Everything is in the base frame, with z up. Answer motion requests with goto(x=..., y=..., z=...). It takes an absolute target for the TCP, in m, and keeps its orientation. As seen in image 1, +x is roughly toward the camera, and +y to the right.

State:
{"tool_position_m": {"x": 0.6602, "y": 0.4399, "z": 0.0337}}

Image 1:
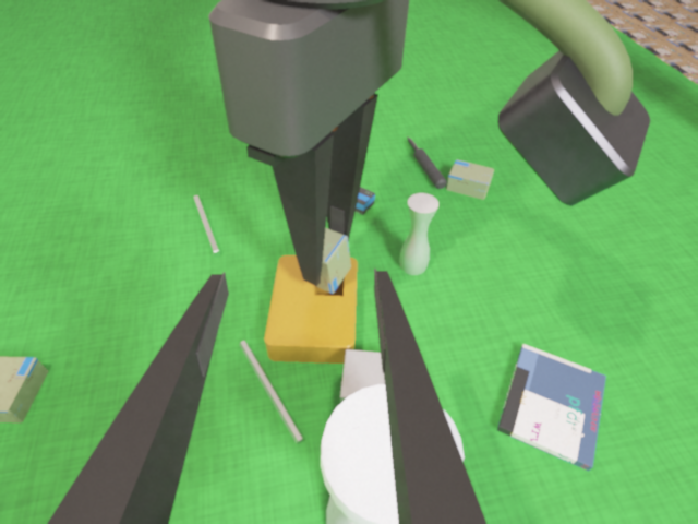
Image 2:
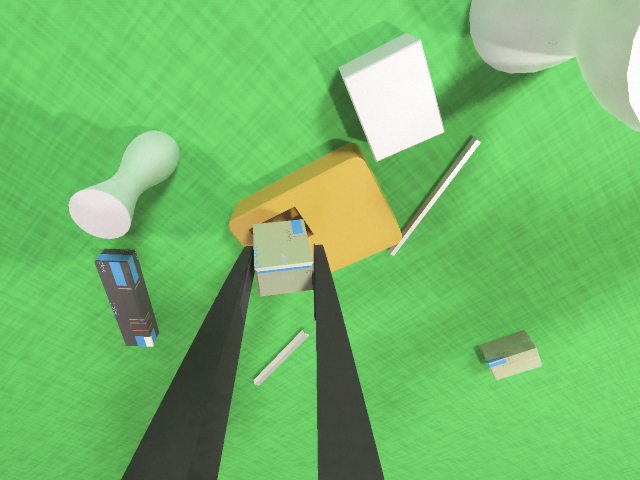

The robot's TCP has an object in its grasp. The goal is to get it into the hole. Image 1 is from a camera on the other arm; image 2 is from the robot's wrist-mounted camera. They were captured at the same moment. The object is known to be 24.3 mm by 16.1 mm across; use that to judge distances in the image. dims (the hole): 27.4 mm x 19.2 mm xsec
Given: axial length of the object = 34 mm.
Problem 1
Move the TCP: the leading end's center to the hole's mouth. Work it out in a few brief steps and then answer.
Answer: Now at {"x": 0.6602, "y": 0.4399, "z": 0.0337}
Move by {"x": 0.0000, "y": -0.0014, "z": -0.0036}
x: 0.6602 + 0.0000 = 0.6602
y: 0.4399 - 0.0014 = 0.4385
z: 0.0337 - 0.0036 = 0.0301
Answer: goto(x=0.6602, y=0.4385, z=0.0301)
